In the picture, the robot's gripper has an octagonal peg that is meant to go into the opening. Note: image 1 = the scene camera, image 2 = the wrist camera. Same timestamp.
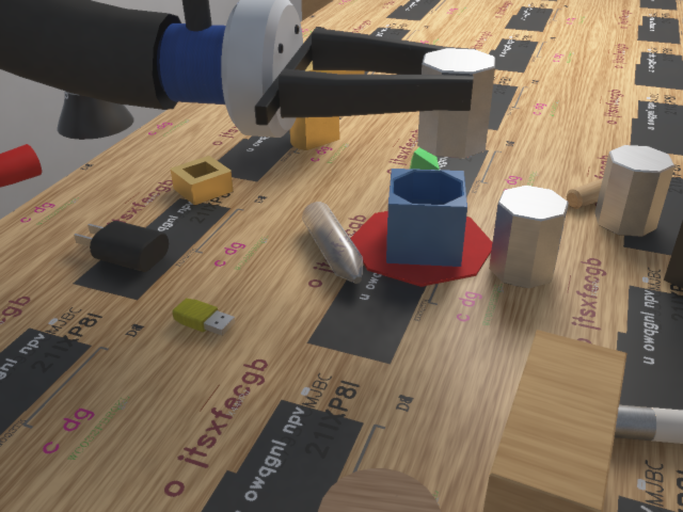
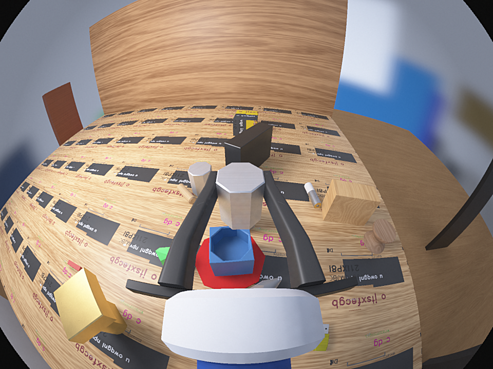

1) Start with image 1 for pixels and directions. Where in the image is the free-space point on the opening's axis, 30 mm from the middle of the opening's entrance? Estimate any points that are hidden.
(430, 140)
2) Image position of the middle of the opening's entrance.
(427, 186)
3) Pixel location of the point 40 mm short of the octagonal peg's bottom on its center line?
(457, 73)
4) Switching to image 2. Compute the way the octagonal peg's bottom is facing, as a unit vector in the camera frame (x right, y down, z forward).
[-0.02, 0.75, 0.66]
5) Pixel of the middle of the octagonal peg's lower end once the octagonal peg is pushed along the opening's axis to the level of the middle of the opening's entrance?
(240, 233)
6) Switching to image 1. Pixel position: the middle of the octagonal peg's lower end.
(451, 143)
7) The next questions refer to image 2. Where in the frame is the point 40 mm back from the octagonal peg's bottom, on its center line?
(240, 182)
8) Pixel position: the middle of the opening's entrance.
(230, 242)
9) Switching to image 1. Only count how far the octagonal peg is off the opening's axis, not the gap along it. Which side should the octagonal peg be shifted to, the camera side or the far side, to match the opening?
The far side, 11.8 mm.
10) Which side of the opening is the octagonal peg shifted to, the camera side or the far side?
The camera side, 11.8 mm.
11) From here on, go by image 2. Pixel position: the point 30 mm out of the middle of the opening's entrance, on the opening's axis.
(228, 226)
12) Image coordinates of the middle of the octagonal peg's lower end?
(240, 214)
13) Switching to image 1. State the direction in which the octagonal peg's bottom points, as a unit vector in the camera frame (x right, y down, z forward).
[0.01, 0.83, 0.56]
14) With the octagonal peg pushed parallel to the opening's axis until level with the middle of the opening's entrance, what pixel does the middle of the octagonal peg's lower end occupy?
(447, 197)
